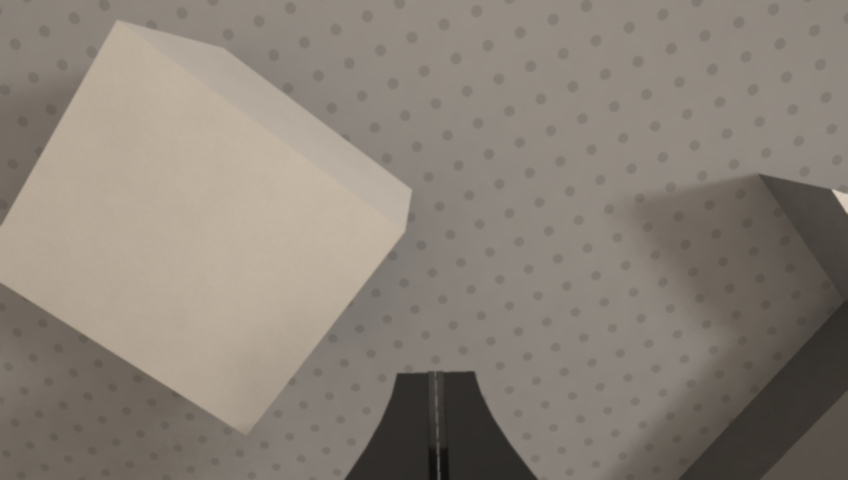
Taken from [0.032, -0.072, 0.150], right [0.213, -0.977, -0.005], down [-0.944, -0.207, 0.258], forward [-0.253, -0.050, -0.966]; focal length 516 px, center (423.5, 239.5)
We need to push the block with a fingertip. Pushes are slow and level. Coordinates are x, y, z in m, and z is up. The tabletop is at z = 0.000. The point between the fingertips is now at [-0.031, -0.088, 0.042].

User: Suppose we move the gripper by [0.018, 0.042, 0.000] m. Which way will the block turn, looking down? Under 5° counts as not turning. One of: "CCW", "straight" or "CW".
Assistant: straight

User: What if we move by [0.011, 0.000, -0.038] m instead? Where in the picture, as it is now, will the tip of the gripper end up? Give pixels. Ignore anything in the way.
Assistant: [442, 288]

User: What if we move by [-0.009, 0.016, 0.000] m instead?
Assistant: [363, 408]

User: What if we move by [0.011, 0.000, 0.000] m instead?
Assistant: [446, 348]
